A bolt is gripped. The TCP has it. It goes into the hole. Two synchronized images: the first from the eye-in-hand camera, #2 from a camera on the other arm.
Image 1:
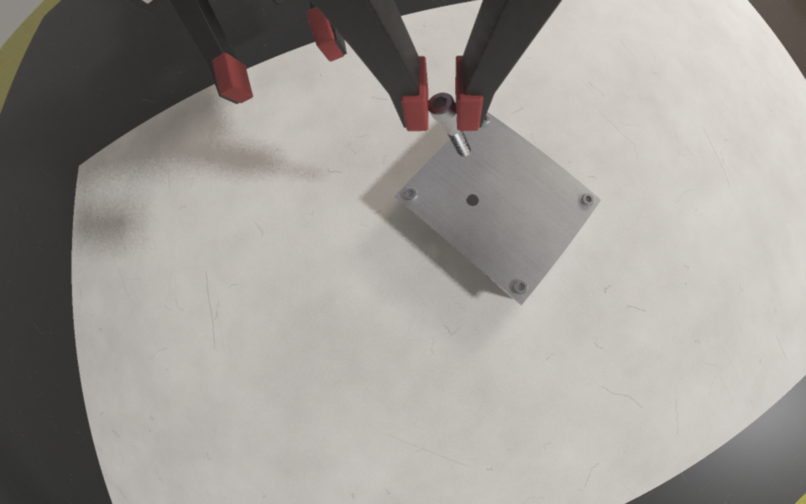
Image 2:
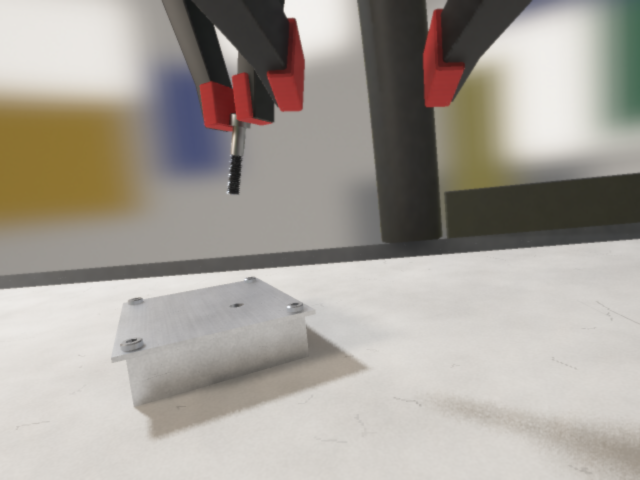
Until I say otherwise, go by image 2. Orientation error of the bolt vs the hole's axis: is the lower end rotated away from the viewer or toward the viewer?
away
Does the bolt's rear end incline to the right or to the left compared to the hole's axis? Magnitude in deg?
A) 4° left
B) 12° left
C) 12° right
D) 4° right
C
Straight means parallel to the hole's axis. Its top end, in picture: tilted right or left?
right
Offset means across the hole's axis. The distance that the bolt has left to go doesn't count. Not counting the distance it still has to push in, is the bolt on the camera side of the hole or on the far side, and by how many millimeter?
On the camera side, 4.7 mm.
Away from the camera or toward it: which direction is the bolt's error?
Toward the camera.
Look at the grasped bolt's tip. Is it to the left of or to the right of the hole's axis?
right
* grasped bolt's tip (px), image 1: (464, 150)
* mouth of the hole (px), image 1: (472, 200)
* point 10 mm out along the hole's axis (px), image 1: (474, 191)
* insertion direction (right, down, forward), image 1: [0.11, 0.22, 0.97]
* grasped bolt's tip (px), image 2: (233, 194)
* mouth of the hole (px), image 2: (236, 305)
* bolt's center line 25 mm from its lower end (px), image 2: (239, 126)
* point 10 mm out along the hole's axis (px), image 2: (233, 281)
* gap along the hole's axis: 44.1 mm
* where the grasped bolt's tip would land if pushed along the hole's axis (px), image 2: (247, 306)
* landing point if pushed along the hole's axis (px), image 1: (459, 197)
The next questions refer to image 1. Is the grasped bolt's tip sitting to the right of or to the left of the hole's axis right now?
left
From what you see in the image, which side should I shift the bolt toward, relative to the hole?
The right
